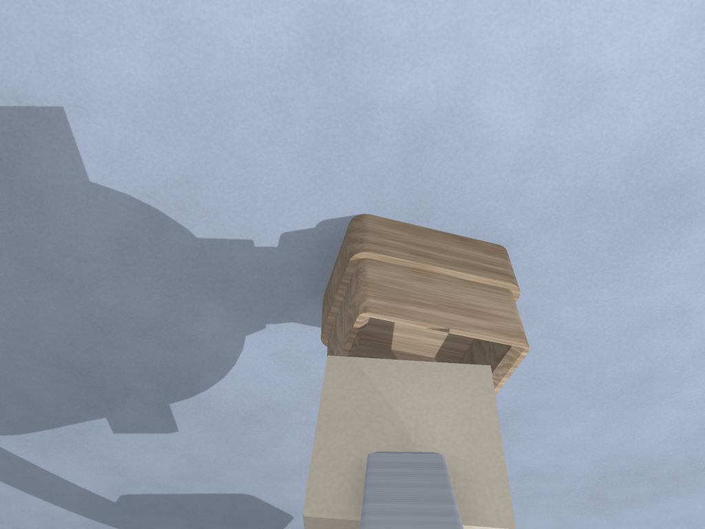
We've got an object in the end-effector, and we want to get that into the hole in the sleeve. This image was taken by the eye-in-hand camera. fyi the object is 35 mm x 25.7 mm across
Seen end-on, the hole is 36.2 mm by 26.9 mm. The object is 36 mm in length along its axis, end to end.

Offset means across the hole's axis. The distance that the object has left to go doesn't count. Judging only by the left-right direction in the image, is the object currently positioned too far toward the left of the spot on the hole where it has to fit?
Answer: Yes
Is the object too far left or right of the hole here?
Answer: left
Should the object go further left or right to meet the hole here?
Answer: right
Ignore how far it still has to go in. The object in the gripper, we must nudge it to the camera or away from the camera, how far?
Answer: Away from the camera, 5.7 mm.
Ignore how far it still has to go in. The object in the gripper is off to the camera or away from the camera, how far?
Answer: To the camera, 5.7 mm.
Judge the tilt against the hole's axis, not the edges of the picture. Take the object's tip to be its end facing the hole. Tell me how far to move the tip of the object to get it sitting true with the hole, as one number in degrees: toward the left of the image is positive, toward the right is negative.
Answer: 4°
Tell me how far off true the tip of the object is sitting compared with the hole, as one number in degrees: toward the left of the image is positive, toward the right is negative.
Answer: -4°
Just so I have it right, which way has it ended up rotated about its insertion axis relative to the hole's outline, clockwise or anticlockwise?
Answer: Anticlockwise
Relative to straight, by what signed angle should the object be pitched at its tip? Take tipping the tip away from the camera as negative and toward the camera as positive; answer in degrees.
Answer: +4°
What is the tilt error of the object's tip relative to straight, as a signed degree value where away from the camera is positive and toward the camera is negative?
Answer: +4°
